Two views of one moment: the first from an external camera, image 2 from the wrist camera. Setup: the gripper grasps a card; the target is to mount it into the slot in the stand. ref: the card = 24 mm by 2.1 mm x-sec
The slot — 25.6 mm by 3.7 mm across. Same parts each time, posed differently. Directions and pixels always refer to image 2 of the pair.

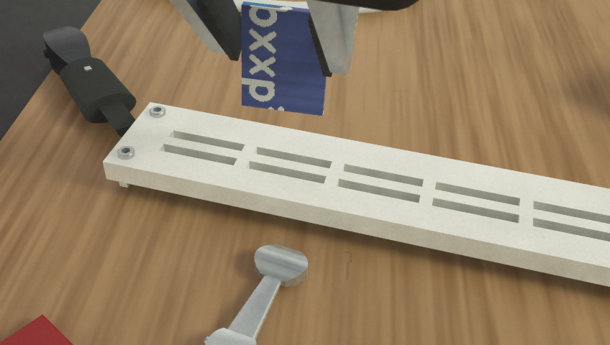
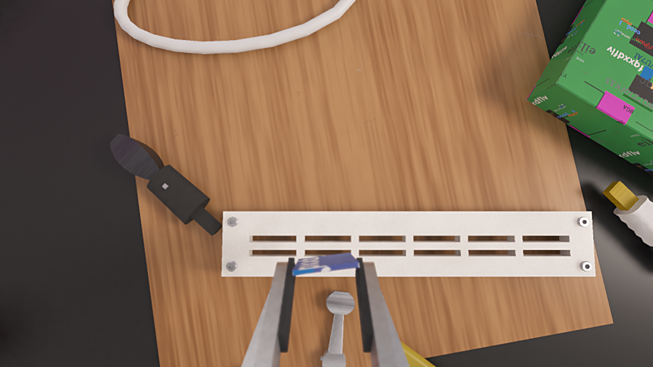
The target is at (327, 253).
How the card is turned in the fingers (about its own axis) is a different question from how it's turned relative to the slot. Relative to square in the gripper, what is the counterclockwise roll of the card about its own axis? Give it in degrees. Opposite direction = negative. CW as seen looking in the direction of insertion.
6.8
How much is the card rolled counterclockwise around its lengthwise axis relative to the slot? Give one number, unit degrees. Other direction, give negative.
6.8
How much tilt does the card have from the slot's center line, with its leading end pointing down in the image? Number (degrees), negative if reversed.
2.0
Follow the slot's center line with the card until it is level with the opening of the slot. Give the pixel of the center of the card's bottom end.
(324, 251)
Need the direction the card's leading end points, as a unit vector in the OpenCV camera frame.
[-0.02, 0.11, 0.99]

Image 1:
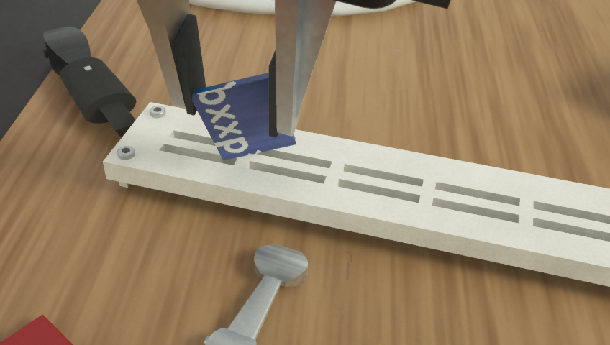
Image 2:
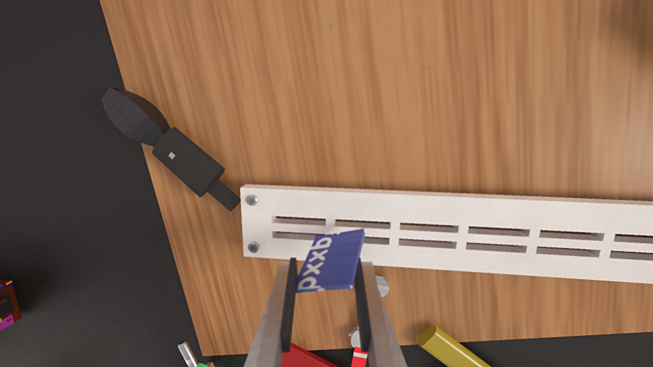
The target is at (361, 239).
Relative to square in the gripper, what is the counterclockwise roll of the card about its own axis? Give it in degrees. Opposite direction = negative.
23.2
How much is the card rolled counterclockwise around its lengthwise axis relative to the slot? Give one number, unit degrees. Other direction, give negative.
20.9
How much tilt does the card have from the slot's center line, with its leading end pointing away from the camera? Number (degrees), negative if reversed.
-17.9
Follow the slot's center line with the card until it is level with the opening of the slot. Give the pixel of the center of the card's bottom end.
(340, 231)
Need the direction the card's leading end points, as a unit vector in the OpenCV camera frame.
[0.26, -0.50, 0.82]

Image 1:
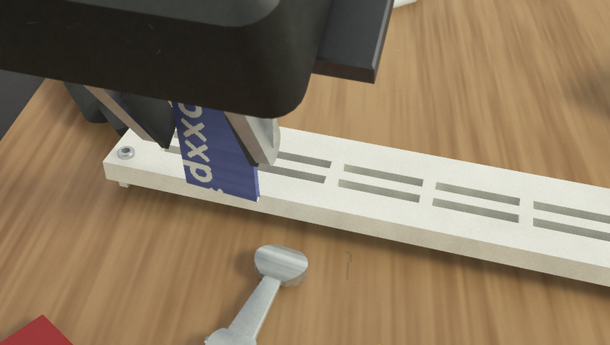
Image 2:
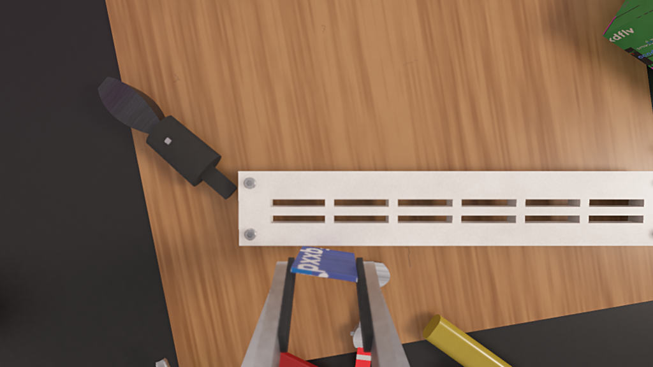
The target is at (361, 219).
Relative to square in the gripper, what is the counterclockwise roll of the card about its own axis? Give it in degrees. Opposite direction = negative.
-7.7
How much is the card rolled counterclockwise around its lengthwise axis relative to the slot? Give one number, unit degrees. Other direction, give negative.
-7.7
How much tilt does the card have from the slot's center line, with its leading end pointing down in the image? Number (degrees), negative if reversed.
-0.5
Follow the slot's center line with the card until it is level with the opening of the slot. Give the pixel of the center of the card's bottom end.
(328, 251)
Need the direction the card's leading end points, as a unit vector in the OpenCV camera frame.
[0.06, -0.05, 1.00]

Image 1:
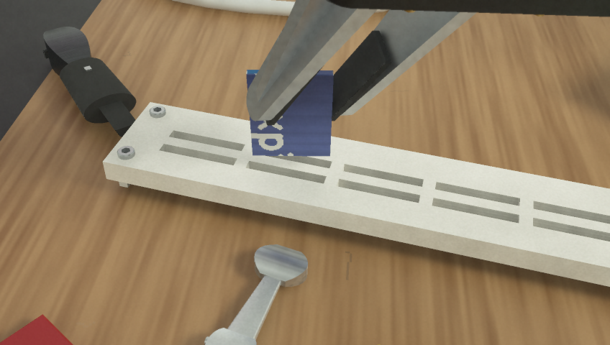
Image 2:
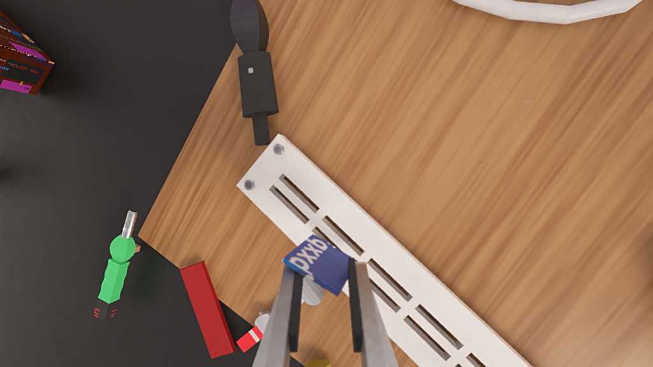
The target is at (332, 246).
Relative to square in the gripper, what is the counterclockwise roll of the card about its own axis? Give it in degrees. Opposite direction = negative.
-26.2
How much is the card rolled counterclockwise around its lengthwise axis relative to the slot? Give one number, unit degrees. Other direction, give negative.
14.6
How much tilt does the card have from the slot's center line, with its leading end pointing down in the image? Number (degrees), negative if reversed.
-4.7
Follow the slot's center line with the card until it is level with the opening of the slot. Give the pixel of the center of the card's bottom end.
(336, 245)
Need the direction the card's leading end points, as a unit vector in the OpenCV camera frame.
[0.29, -0.12, 0.95]

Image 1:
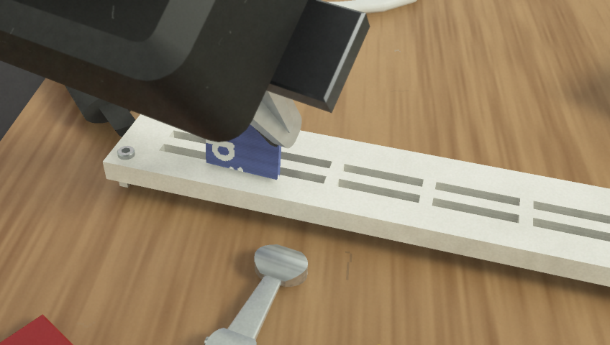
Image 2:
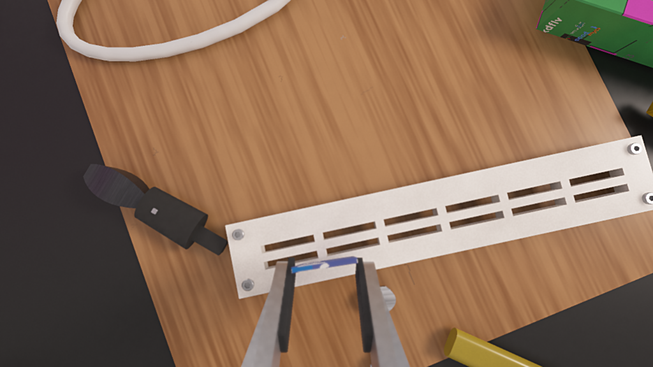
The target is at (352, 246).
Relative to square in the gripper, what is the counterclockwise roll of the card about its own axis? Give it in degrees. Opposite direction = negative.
8.6
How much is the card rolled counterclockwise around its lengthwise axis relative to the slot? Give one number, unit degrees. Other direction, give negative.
-3.3
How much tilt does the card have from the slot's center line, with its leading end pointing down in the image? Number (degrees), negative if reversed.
7.5
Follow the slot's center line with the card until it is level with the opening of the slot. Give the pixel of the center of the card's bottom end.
(327, 261)
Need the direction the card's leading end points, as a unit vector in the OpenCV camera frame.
[0.05, 0.21, 0.98]
